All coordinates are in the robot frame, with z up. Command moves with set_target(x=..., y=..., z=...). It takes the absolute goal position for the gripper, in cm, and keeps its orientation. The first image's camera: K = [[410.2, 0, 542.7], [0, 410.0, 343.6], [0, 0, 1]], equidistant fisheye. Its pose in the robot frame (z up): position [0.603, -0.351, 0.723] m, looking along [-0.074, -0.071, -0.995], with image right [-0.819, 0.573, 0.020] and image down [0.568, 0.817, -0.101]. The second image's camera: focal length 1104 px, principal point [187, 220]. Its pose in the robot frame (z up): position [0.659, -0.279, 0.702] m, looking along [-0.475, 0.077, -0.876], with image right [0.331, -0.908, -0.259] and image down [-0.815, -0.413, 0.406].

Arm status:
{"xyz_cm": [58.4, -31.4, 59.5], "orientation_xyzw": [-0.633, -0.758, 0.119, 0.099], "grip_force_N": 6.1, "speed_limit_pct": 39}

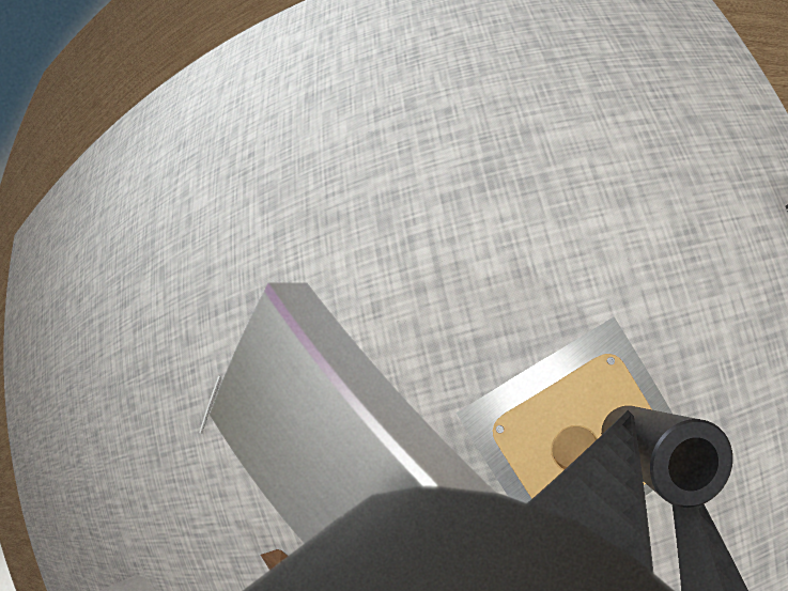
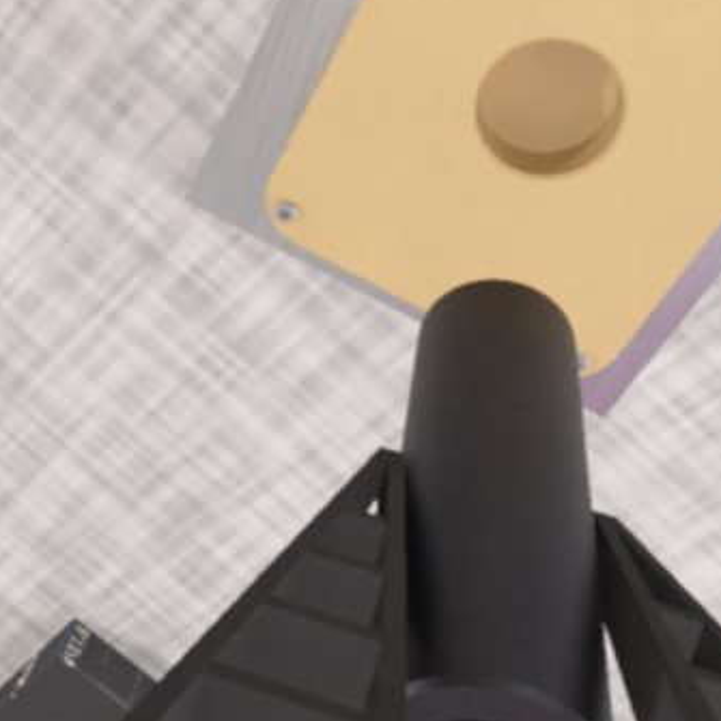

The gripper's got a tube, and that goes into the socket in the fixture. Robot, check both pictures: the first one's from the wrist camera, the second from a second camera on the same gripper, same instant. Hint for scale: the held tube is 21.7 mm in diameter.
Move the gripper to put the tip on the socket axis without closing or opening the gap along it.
set_target(x=60.5, y=-31.2, z=59.5)
